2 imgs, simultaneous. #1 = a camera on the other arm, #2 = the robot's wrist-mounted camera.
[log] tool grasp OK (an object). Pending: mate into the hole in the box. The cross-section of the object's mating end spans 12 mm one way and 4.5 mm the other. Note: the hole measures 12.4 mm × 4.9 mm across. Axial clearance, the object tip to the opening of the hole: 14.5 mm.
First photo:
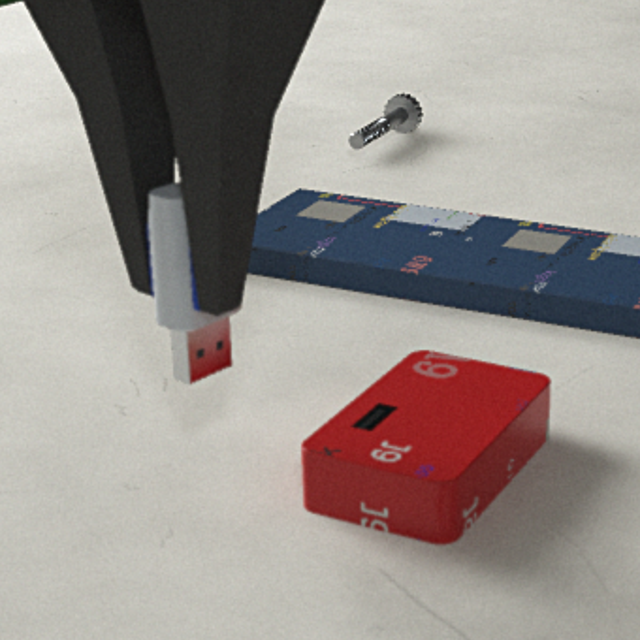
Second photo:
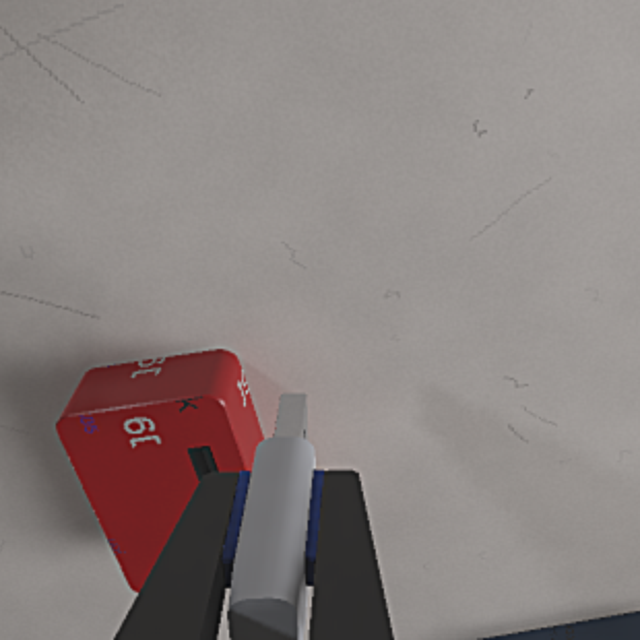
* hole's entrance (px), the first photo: (374, 416)
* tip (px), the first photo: (203, 373)
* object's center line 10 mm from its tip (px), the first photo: (200, 326)
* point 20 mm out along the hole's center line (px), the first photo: (373, 328)
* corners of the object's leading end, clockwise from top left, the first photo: (173, 380), (216, 361), (233, 366), (189, 385)
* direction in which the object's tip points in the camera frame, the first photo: [-0.02, 0.92, 0.40]
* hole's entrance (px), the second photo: (205, 468)
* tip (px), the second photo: (294, 418)
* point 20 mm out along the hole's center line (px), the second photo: (180, 555)
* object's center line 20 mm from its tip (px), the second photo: (281, 517)
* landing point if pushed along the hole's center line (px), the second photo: (303, 364)
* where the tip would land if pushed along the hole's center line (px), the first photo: (208, 438)

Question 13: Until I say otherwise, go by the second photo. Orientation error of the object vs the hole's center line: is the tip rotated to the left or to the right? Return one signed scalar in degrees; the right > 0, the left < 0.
-1

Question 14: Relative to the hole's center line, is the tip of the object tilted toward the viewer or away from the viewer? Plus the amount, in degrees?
1 degree toward

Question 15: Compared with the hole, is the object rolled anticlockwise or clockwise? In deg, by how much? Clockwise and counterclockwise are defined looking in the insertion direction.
11 degrees clockwise

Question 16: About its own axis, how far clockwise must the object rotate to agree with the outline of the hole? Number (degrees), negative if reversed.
-11

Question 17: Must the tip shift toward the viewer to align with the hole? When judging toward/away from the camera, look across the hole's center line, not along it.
no

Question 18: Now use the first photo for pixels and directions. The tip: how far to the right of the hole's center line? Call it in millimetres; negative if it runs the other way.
-34

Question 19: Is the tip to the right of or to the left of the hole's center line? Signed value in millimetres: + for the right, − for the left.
-34
